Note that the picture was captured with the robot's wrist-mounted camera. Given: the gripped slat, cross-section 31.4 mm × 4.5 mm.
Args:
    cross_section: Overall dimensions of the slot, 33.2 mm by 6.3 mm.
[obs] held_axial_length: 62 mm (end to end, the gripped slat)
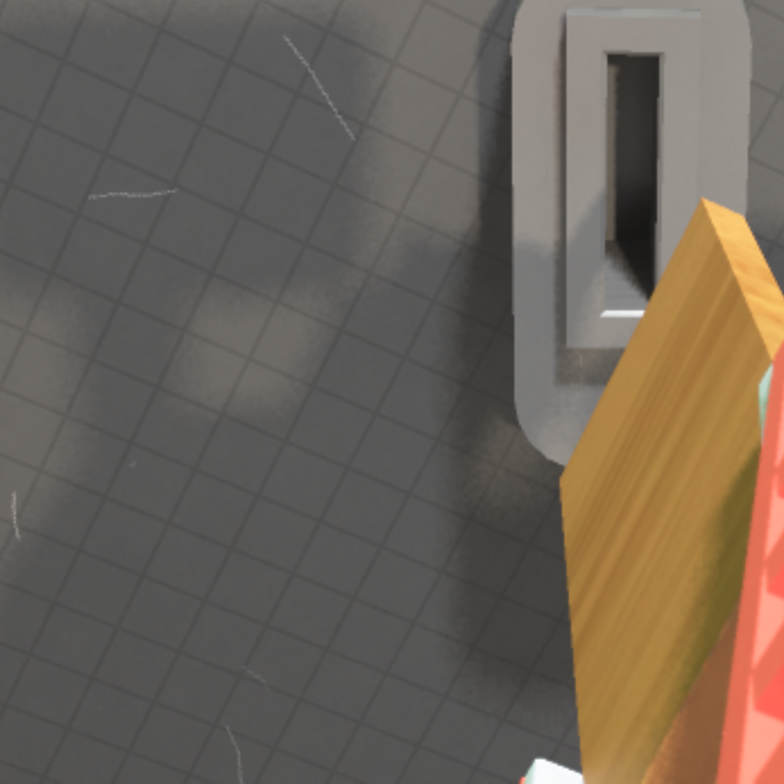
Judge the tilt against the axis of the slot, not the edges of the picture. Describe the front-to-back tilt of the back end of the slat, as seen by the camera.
Leaning toward the camera
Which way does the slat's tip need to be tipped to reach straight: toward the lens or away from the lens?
Toward the lens, by 5°.
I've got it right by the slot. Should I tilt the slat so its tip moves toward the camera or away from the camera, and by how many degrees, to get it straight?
Tip toward the camera, 5°
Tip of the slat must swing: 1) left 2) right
2
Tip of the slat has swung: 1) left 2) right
1
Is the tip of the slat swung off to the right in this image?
No.
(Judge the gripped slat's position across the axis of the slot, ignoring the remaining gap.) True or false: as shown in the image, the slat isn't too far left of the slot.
True
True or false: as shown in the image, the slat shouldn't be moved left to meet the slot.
False
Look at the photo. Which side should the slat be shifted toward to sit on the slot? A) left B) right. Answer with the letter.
A
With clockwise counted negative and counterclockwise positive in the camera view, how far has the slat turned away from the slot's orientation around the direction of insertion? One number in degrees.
-25°
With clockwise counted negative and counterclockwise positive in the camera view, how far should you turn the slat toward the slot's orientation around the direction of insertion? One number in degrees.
+25°
